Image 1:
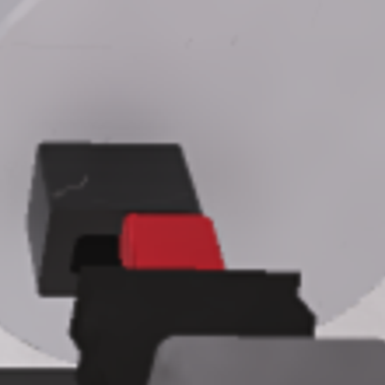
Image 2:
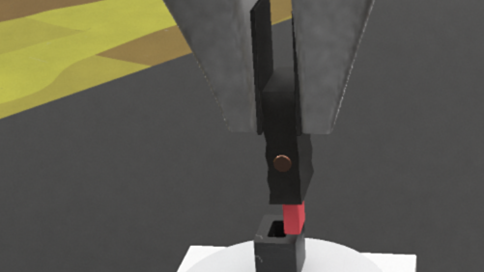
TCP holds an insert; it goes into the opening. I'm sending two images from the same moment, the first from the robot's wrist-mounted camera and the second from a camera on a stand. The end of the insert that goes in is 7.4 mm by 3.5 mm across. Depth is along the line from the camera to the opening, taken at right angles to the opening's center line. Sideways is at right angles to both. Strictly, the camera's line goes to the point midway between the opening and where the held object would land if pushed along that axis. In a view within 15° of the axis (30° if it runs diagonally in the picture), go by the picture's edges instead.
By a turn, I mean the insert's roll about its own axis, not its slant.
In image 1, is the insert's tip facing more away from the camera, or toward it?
Away
